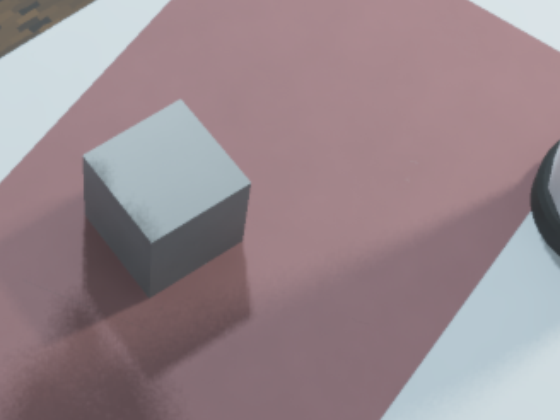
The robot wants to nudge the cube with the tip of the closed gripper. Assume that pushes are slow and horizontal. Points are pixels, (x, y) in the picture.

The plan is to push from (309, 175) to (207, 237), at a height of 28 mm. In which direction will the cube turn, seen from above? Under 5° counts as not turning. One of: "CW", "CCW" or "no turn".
CW
